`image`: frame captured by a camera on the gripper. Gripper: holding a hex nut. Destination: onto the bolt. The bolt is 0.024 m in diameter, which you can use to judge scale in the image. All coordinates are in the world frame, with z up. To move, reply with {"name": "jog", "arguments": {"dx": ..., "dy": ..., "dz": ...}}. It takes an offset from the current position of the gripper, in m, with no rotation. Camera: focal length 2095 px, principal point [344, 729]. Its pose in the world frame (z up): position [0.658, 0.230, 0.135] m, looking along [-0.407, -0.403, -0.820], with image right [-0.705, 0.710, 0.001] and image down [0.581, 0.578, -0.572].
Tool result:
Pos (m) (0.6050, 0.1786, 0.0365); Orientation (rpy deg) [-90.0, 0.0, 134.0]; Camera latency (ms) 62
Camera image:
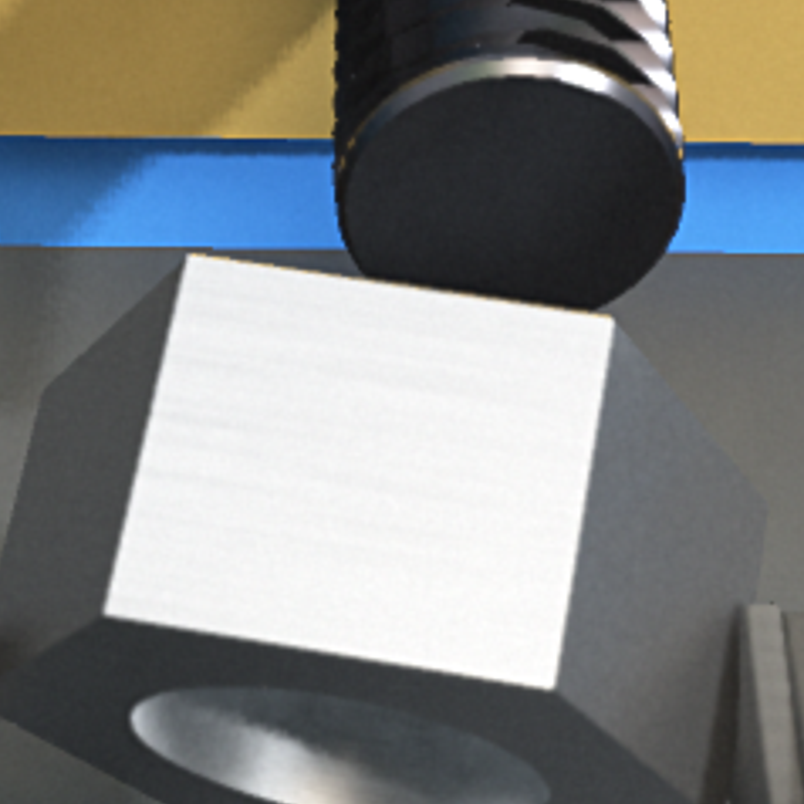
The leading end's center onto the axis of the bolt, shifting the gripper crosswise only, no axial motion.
{"name": "jog", "arguments": {"dx": -0.0050, "dy": 0.0052, "dz": 0.0000}}
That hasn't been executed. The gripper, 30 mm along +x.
{"name": "jog", "arguments": {"dx": 0.0300, "dy": 0.0000, "dz": 0.0000}}
